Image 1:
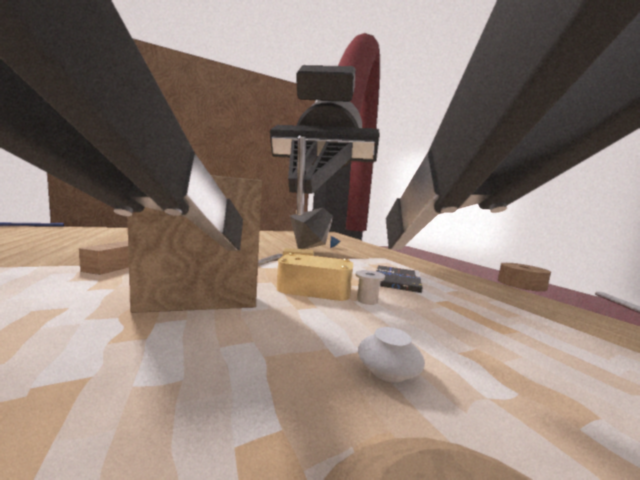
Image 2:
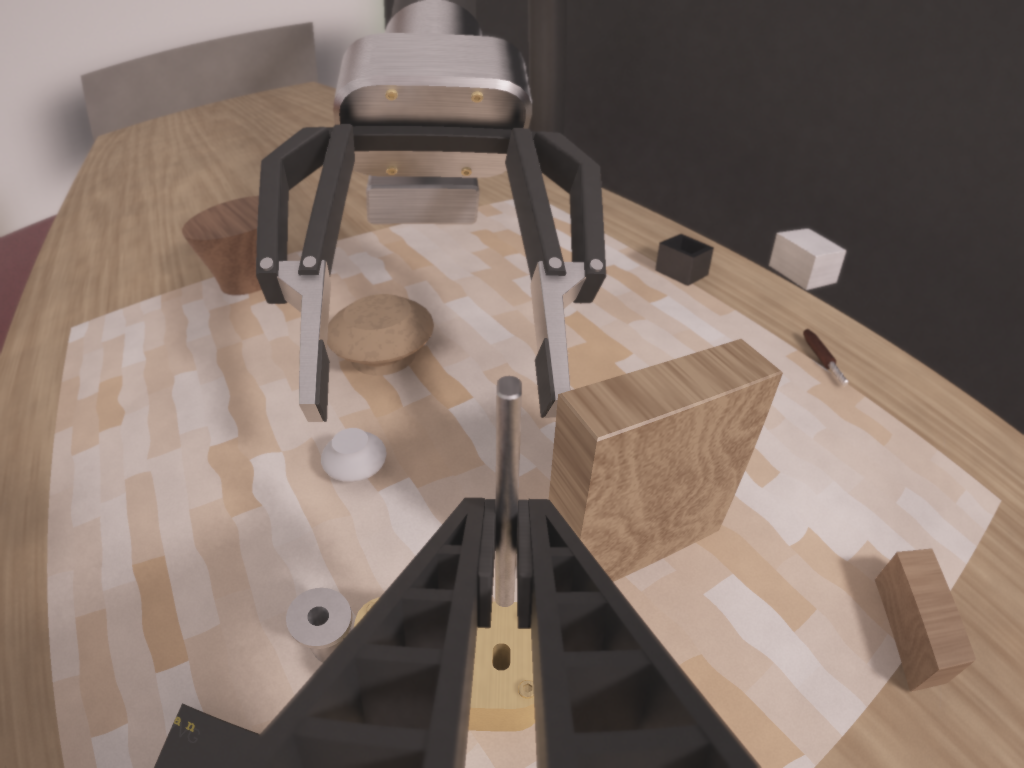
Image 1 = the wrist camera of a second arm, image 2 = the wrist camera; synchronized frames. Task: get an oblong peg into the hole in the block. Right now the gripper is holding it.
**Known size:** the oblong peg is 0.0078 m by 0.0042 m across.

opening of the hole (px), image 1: (298, 258)
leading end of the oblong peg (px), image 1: (300, 213)
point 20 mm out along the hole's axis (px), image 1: (299, 232)
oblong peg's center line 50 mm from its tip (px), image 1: (301, 142)
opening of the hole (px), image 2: (501, 656)
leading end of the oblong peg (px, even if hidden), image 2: (504, 594)
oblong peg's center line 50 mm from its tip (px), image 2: (508, 402)
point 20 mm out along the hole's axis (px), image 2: (501, 624)
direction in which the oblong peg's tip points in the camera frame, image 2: [-0.02, 0.88, 0.48]
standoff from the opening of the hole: 34.1 mm
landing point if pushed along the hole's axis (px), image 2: (504, 655)
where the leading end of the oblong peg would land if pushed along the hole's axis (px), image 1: (297, 258)

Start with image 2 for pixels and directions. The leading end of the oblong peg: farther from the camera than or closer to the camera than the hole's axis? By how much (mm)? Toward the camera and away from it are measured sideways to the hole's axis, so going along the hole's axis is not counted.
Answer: farther, 0.3 mm

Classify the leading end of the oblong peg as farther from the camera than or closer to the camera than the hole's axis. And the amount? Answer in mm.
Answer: farther, 0.3 mm

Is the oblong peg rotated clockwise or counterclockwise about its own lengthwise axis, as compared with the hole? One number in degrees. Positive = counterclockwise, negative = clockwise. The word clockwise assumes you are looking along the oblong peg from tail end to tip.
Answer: 0

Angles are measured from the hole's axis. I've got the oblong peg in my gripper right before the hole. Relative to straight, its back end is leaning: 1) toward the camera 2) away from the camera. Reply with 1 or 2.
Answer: 2

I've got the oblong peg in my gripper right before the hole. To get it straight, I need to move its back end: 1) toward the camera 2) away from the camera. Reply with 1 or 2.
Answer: 1

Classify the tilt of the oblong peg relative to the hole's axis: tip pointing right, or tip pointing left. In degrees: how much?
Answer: 0°

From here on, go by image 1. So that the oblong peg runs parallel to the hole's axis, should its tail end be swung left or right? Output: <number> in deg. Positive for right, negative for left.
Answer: 2

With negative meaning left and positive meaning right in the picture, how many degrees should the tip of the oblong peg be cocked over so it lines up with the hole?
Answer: -2°

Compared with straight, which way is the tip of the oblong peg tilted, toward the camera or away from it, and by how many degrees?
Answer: Away from the camera, 10°
